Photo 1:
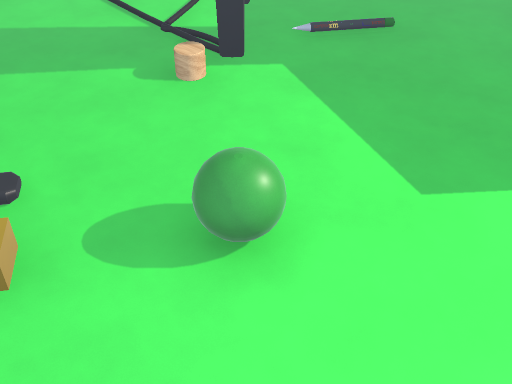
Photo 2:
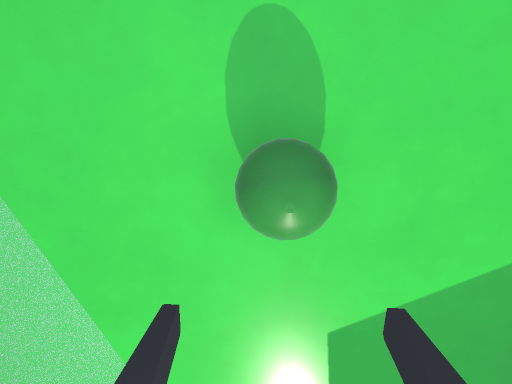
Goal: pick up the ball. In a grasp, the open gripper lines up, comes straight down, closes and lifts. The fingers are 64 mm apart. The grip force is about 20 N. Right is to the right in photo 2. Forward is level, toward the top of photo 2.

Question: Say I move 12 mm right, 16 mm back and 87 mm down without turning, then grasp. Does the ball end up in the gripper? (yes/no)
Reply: no

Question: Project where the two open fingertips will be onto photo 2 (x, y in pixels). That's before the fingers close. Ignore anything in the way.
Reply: (233, 239) and (350, 241)
